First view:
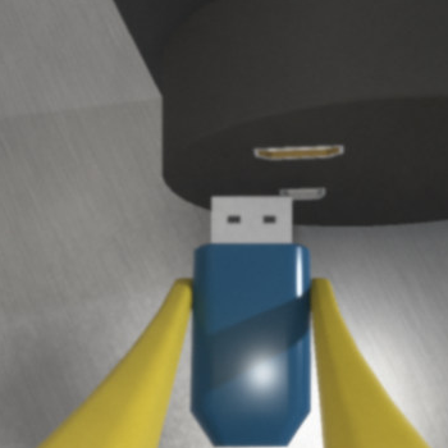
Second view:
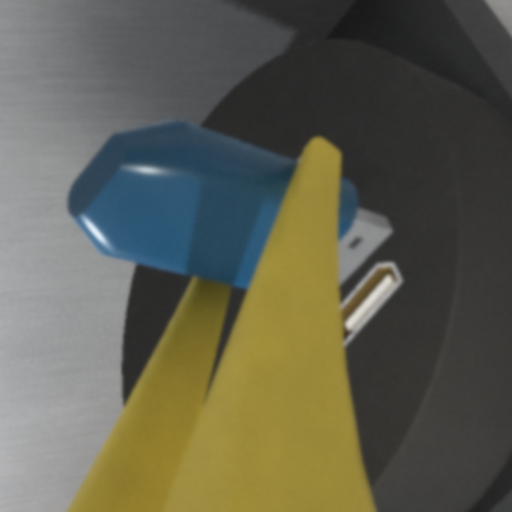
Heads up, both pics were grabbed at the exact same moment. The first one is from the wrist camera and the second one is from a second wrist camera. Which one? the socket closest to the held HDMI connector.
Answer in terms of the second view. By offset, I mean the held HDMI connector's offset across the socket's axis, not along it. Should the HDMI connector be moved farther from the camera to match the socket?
Yes

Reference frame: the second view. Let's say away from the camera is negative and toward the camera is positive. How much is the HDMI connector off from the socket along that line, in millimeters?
+5.1 mm

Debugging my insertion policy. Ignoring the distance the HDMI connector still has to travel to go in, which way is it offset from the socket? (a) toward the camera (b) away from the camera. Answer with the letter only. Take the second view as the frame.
a

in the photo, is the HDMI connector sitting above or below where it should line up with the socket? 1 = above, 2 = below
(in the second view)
1

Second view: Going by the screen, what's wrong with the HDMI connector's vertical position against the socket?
It's high

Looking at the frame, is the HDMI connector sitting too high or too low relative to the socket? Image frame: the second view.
Too high

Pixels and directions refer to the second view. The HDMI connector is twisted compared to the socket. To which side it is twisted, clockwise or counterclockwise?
Clockwise

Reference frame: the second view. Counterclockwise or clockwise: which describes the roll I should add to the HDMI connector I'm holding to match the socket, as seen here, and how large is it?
Counterclockwise, 3°.

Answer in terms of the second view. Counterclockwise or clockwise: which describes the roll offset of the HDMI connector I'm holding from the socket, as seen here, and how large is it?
Clockwise, 3°.

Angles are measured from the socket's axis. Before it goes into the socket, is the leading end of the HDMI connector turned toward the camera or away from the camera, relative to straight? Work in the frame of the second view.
away

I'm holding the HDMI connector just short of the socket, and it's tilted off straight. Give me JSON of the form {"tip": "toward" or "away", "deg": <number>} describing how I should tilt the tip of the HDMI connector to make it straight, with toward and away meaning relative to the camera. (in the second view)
{"tip": "toward", "deg": 3}
